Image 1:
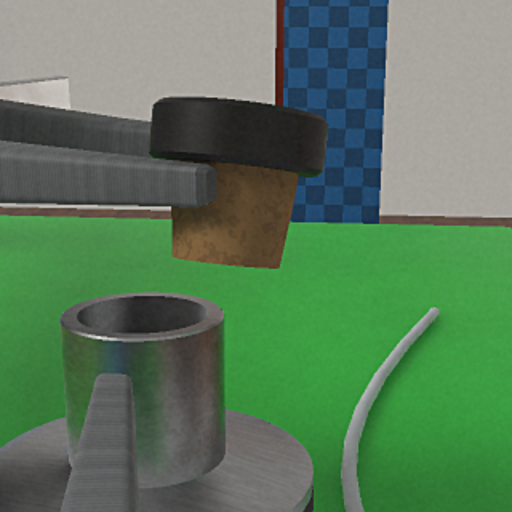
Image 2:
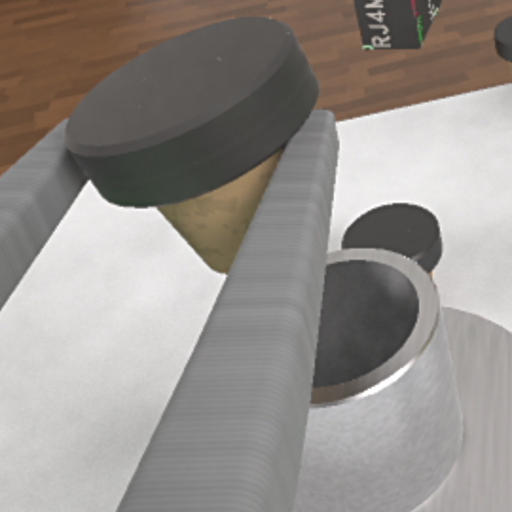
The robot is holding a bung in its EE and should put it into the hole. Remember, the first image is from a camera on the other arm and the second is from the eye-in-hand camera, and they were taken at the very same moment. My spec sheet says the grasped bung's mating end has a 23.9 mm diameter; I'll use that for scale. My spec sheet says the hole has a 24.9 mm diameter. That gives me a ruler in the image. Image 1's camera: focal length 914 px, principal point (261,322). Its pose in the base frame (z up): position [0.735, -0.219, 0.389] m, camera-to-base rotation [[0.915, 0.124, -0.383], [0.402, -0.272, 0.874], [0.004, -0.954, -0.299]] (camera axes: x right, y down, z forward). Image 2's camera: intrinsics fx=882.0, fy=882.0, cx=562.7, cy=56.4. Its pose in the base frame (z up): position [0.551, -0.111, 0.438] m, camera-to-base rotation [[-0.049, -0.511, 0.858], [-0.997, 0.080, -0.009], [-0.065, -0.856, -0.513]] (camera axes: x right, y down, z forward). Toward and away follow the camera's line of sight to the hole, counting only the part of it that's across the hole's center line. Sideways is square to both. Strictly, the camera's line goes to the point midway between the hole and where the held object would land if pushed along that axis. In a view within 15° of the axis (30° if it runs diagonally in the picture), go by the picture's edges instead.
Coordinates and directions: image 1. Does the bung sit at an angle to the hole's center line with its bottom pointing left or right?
left
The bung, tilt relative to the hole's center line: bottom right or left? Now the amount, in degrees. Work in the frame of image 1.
left, 7 degrees
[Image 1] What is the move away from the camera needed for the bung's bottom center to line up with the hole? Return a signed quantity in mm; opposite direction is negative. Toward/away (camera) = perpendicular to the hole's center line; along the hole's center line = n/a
-3.9
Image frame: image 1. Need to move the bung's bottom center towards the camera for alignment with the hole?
yes
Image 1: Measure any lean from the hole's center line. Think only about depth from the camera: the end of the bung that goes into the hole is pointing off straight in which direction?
Toward the camera
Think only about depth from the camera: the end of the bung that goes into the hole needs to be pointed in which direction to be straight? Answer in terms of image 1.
Away from the camera
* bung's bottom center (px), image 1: (226,262)
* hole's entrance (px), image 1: (142,313)
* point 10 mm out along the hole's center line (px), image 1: (141,262)
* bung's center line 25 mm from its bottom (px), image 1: (239,131)
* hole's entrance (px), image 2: (336,318)
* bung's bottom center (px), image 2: (268,225)
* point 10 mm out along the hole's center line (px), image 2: (323,270)
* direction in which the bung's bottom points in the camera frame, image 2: [0.28, 0.83, 0.49]
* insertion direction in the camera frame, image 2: [0.06, 0.86, 0.51]
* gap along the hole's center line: 8.9 mm
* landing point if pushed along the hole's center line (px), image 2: (281,266)
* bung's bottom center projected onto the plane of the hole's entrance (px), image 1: (226,306)
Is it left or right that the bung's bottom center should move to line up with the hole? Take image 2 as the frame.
right
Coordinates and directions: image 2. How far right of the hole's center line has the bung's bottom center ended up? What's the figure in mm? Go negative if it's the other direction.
-5.7
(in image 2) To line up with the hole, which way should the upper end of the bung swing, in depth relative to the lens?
Toward the lens
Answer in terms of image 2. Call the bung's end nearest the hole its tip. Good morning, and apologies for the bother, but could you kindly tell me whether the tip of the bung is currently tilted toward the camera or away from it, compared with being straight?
Toward
